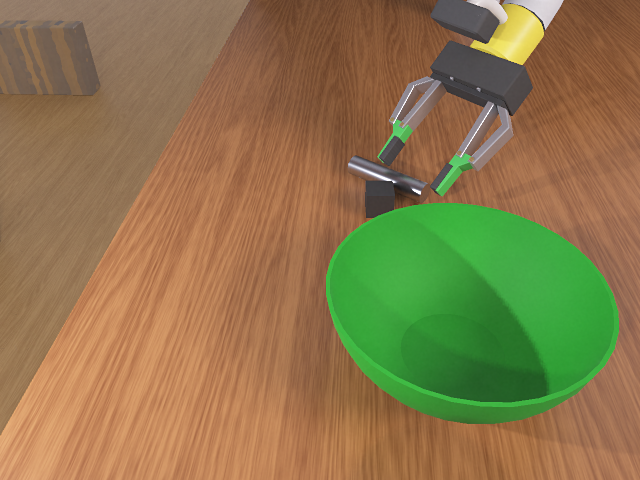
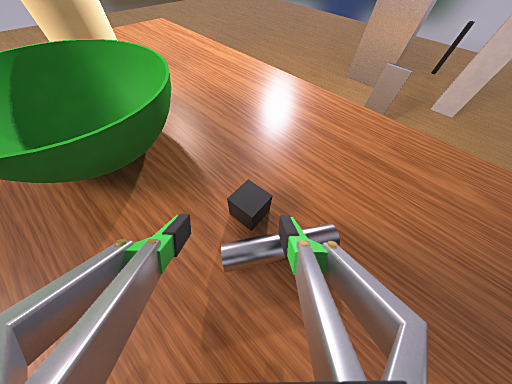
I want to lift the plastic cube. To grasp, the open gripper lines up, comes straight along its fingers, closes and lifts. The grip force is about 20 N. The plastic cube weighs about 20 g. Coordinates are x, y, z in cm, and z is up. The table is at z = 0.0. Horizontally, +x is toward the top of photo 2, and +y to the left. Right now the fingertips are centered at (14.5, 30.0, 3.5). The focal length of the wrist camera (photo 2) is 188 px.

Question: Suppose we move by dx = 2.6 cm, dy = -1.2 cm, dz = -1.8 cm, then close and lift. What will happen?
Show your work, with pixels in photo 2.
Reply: Open fingertips: (215, 206) and (287, 208)
Their height above the table: 1.7 cm
Way in: clear.
The fingers overlap it by 1.9 cm from their tips.
Width at the pads: 3.7 cm
Once gripped, the pads press on it about 15° from head-on.
Weight: about 20 g
Center of mass: (249, 205)
The pads can hold that.
Answer: It's held firmly, and lifts cleanly.
